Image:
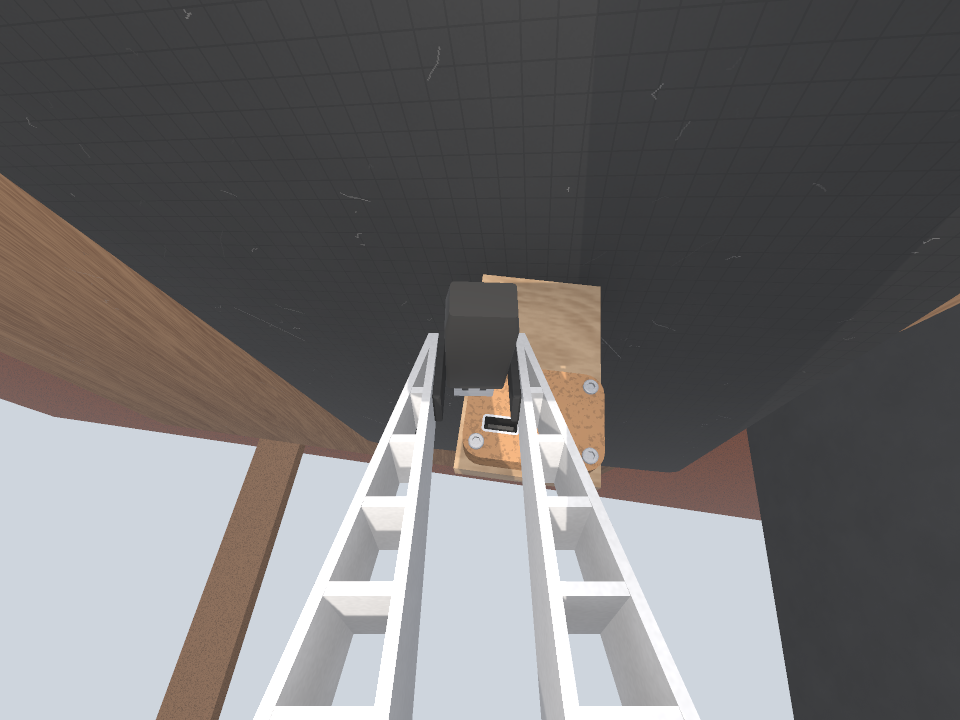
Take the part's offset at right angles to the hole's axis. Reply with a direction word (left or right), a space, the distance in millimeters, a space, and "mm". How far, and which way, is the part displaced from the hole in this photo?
left 10 mm

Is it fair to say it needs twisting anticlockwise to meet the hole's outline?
No

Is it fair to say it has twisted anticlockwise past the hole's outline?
Yes

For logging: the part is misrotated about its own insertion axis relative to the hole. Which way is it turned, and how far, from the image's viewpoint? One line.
counterclockwise 7 degrees

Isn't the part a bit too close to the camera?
No

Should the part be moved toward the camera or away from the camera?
toward the camera

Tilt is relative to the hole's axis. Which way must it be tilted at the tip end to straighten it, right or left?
right
